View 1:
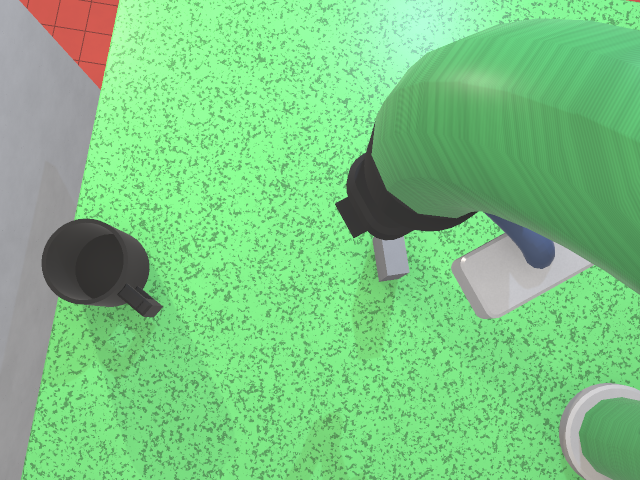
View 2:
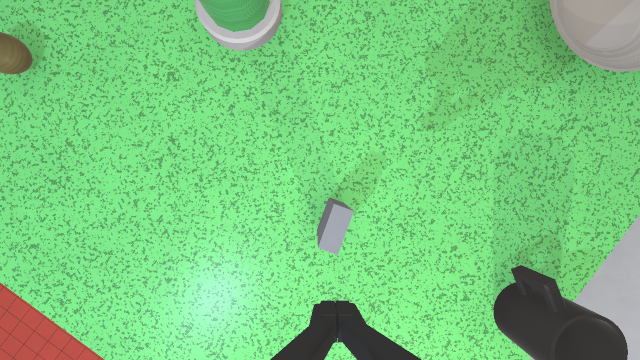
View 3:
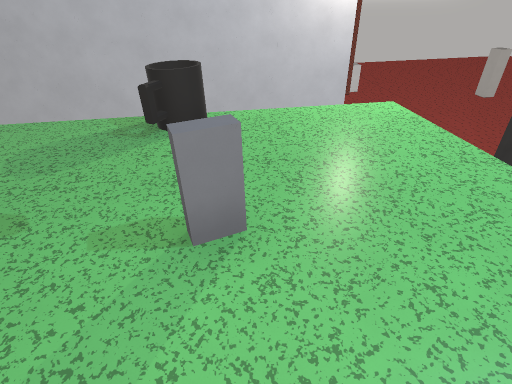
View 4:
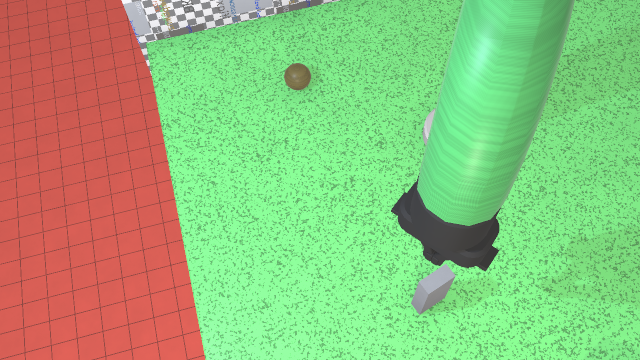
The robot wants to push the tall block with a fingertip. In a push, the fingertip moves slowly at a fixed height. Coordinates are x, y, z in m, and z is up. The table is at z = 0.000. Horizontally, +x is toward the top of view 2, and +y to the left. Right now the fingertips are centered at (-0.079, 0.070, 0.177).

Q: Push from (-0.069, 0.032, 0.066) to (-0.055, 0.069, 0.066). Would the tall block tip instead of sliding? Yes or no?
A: Yes
